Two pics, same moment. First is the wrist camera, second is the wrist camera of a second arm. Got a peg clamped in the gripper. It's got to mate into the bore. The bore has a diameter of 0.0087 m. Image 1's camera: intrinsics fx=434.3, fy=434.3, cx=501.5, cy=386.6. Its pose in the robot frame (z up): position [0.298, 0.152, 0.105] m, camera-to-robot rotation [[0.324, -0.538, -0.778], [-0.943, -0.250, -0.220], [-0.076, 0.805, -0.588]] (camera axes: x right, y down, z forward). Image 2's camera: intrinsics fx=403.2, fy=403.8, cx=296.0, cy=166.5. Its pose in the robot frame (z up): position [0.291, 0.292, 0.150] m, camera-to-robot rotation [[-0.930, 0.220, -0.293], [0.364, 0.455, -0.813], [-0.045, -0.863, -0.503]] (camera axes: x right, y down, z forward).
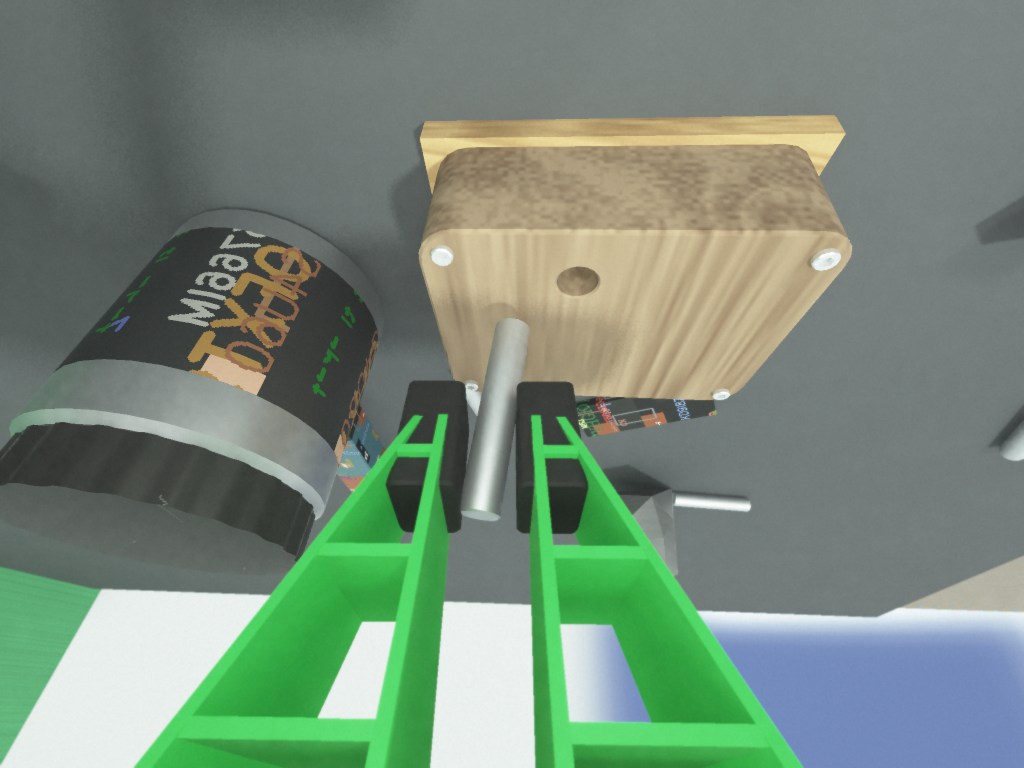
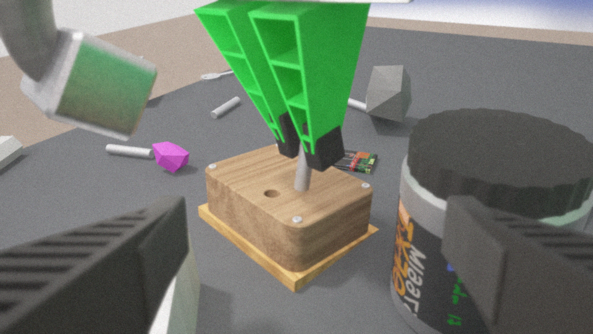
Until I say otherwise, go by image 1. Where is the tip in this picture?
(513,327)
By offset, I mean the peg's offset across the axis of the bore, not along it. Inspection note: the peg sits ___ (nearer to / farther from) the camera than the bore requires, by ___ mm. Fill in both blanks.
Farther from, 7.8 mm
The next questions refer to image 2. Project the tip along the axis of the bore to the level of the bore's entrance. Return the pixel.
(301,198)
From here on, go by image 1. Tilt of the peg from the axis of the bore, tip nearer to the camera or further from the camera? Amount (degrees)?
Nearer, 2 degrees
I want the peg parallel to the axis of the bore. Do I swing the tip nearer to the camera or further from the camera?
Further
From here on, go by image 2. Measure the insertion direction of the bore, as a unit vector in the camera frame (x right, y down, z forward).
[-0.03, 0.90, 0.44]
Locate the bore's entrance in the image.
(272,193)
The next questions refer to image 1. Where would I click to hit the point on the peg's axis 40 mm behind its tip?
(480,508)
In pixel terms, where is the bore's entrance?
(577,283)
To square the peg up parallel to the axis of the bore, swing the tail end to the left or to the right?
Right
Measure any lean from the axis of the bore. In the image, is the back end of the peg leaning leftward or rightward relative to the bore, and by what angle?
Leftward, 5°
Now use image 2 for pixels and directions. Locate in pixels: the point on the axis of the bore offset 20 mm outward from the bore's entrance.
(272,158)
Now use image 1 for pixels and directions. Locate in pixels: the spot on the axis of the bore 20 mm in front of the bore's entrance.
(579,362)
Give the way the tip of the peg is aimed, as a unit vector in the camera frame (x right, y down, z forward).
[0.16, -0.88, 0.46]
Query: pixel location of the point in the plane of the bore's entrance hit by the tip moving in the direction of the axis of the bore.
(514,307)
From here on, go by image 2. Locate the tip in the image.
(301,188)
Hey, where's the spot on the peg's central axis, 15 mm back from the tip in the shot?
(305,162)
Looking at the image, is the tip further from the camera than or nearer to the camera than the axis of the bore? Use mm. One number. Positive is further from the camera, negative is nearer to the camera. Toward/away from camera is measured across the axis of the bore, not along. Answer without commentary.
-4.6
